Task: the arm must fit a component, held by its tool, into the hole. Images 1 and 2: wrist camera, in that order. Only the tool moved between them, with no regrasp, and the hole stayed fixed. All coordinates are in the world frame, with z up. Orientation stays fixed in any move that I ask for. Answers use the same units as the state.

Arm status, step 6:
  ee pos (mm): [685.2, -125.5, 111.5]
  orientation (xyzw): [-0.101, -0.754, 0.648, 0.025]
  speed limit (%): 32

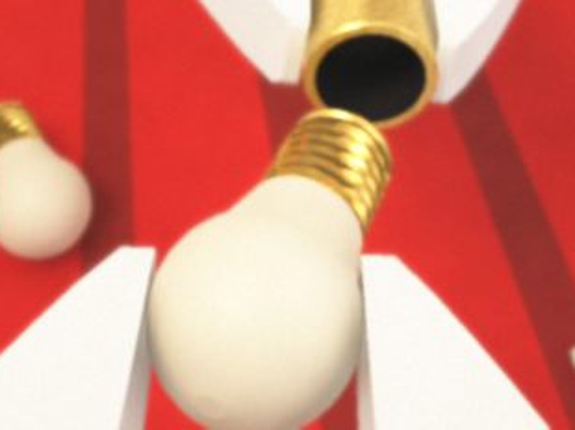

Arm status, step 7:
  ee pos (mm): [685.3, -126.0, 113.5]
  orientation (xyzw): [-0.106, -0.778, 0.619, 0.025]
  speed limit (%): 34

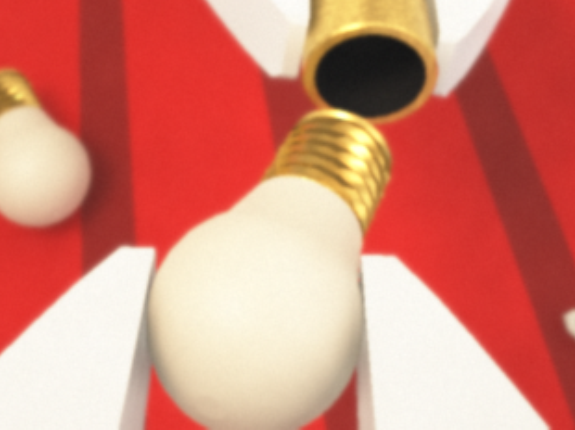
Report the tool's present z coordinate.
113.5
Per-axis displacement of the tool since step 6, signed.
[0.1, -0.5, 2.0]
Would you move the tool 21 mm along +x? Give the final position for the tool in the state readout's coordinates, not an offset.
[706.3, -126.0, 113.5]
